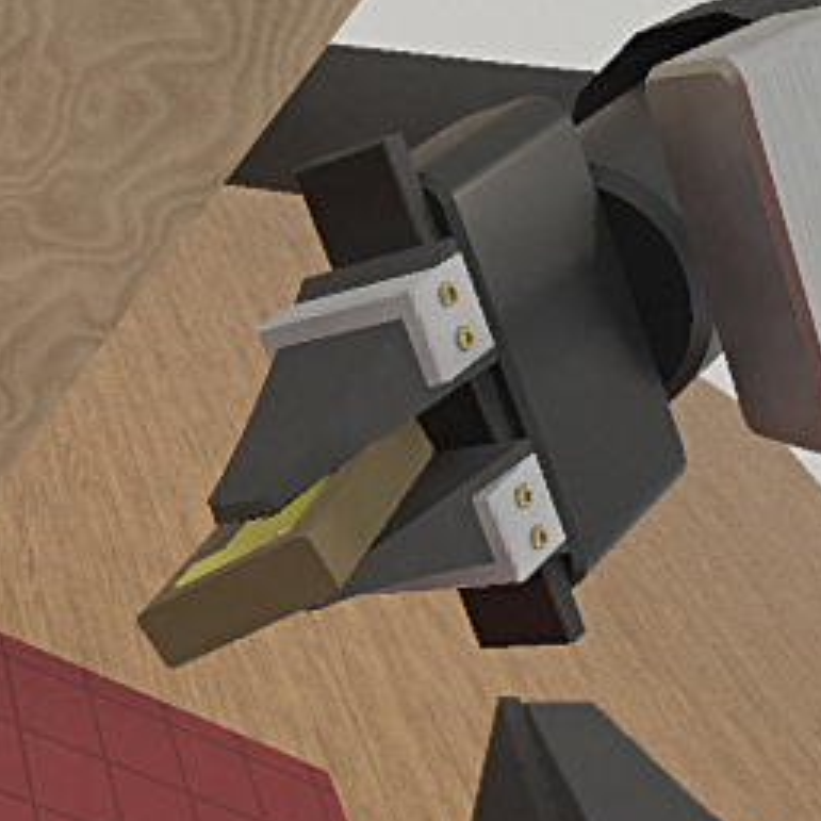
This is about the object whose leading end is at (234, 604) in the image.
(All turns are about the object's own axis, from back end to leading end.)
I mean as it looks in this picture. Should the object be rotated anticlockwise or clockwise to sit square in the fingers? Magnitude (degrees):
11 deg clockwise

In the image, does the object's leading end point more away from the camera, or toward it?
Toward

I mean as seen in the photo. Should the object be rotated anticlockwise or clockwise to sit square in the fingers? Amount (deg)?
11 deg clockwise
